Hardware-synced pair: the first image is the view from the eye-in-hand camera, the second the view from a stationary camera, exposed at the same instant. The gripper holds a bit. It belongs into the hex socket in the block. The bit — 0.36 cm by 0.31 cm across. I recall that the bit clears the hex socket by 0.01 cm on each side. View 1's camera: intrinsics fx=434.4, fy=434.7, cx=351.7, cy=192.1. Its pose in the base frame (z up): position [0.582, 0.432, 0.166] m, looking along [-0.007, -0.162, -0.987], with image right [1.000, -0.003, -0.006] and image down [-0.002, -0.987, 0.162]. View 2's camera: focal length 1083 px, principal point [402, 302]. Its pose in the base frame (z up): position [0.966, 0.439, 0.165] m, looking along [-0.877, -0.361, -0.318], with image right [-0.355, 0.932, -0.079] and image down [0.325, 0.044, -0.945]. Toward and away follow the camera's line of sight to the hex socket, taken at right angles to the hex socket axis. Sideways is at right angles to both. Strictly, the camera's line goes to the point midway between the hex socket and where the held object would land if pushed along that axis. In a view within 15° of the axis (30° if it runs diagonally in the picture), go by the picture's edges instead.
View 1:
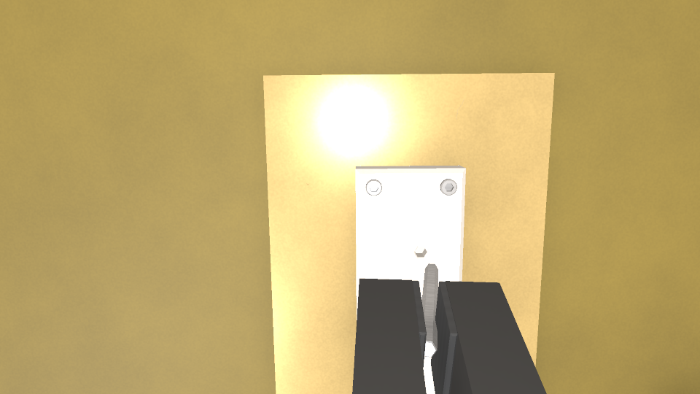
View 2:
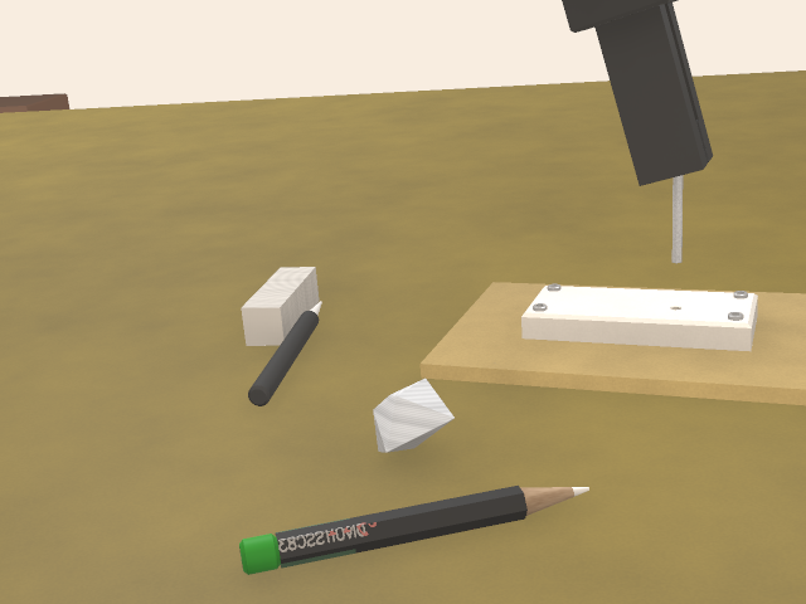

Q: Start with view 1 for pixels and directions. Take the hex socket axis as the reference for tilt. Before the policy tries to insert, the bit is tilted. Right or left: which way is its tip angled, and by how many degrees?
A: Right, 10.2 degrees

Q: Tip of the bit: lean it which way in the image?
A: Left

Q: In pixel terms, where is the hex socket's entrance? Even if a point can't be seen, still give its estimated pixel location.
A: [421, 252]

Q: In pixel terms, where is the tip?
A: [431, 268]

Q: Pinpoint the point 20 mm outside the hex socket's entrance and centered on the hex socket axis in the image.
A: [432, 274]

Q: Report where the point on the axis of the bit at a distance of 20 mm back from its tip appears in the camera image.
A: [429, 299]

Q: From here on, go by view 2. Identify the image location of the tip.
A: [677, 262]

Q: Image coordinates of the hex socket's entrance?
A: [676, 307]

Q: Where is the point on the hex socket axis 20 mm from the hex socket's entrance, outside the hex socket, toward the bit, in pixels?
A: [676, 252]

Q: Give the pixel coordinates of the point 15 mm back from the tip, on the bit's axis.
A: [677, 219]

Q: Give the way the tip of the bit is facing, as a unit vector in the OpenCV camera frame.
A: [0.03, 0.99, 0.14]

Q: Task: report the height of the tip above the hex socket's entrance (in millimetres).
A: 17

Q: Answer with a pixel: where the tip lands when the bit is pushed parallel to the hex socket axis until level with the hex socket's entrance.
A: [676, 308]

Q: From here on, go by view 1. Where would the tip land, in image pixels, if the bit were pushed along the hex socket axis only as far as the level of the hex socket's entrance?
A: [422, 251]

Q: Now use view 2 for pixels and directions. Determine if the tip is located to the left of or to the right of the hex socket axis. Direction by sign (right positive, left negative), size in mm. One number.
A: 0
